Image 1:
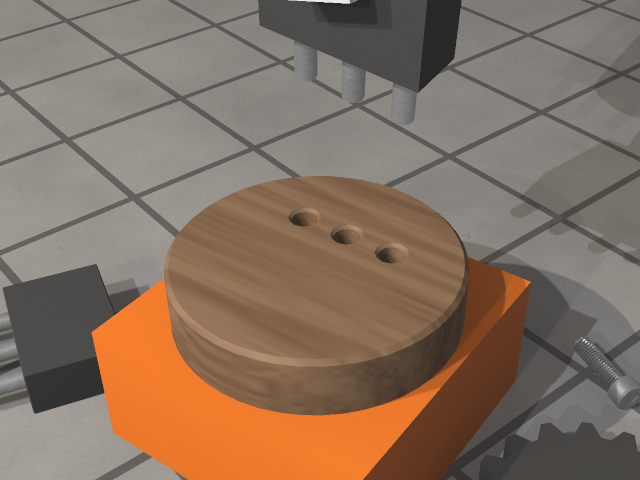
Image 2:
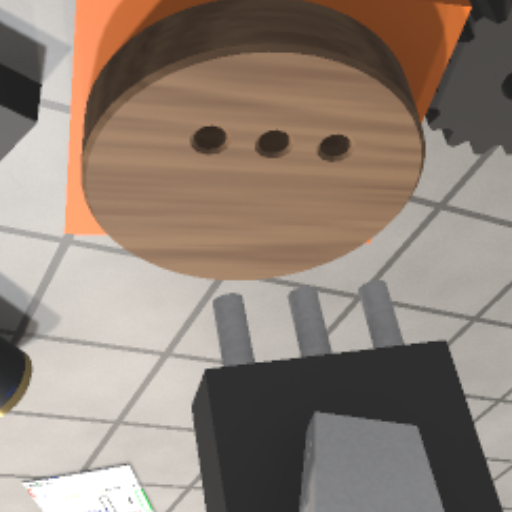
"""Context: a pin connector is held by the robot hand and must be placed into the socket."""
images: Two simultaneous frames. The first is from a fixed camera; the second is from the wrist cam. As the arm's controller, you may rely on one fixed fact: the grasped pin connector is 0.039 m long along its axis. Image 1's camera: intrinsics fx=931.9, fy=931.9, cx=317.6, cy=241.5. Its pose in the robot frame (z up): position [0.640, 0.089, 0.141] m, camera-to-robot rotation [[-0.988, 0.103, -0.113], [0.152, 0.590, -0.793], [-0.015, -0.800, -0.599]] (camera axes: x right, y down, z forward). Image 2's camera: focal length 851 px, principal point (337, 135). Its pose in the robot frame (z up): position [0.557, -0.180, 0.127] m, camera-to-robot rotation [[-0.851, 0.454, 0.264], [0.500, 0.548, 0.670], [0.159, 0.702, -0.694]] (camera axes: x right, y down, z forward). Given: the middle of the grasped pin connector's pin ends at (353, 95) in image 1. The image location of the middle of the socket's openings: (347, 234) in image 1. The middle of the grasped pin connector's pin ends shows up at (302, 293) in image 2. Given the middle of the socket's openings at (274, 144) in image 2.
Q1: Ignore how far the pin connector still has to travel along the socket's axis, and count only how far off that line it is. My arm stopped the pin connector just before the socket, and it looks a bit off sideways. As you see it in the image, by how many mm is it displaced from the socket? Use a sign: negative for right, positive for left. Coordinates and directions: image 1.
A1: -1.1 mm
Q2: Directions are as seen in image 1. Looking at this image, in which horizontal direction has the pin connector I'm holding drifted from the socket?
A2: To the right.
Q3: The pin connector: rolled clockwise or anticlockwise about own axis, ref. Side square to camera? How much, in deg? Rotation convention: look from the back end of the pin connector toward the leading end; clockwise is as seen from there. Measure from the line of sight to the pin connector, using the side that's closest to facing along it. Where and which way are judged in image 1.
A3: 33° clockwise
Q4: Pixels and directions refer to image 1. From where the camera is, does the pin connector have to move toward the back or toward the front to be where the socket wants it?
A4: front
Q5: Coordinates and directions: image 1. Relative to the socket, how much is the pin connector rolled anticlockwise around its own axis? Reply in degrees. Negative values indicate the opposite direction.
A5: 0
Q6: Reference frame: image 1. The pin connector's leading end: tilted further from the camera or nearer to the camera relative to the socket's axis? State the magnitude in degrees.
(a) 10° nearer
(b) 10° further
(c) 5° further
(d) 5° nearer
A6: b
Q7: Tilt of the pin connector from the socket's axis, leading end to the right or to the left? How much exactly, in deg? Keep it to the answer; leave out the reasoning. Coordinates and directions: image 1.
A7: 1° left
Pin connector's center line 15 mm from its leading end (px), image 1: (355, 33)
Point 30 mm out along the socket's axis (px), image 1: (347, 117)
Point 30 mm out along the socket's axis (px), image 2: (294, 275)
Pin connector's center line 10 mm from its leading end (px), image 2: (316, 352)
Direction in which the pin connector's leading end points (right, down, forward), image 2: [-0.23, -0.79, 0.56]
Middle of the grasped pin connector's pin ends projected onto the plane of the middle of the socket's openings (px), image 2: (277, 139)
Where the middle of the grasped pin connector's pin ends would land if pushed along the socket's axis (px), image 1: (351, 231)
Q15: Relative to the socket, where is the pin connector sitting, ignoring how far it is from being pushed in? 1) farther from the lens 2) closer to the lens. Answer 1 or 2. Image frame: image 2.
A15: 2
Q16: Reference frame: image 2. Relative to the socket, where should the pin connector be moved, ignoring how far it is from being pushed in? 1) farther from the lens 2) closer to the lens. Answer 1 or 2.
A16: 1
